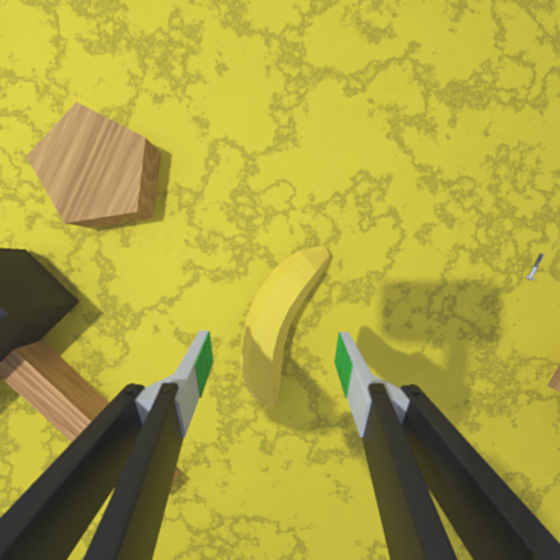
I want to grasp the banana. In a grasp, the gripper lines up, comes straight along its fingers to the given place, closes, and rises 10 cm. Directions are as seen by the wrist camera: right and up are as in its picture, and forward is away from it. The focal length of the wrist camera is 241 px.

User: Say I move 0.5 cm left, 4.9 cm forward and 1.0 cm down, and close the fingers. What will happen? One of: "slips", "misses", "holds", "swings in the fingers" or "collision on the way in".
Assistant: holds
